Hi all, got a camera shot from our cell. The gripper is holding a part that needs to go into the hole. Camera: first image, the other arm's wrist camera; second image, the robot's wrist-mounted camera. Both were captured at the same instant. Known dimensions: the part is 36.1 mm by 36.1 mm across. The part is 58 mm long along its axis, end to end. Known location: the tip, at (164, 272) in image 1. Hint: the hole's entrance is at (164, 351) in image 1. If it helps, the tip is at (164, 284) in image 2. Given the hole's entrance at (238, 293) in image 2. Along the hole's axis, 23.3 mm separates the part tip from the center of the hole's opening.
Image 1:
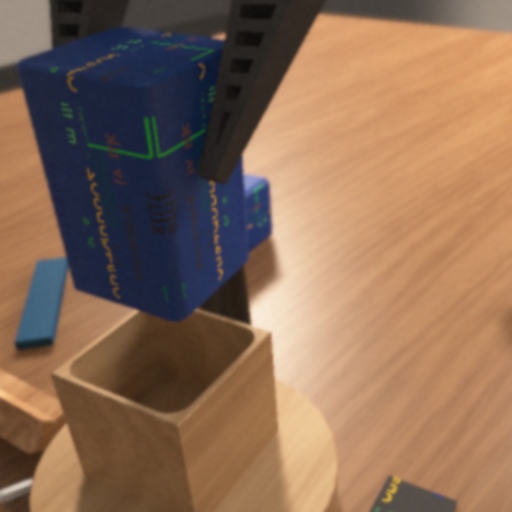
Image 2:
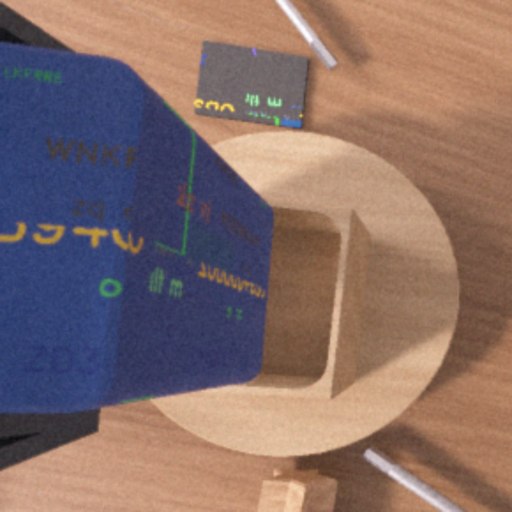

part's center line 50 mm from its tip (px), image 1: (135, 88)
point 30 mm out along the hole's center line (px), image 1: (147, 261)
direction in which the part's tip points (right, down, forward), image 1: [0.01, 0.80, 0.60]
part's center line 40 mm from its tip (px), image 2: (27, 248)
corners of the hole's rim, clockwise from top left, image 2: (148, 191), (344, 215), (324, 391), (122, 378)
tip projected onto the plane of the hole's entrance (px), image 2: (210, 292)
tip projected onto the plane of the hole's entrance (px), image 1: (176, 340)
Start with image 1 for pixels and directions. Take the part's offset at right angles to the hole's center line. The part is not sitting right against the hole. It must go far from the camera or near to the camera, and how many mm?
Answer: Near to the camera, by 4 mm.
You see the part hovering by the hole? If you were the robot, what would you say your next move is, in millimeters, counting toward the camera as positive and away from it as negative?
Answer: +4 mm
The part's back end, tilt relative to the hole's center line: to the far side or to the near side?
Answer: near side
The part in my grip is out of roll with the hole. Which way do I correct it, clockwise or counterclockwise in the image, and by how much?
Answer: Clockwise, by 2.6°.
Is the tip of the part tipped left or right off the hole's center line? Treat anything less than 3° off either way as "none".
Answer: none
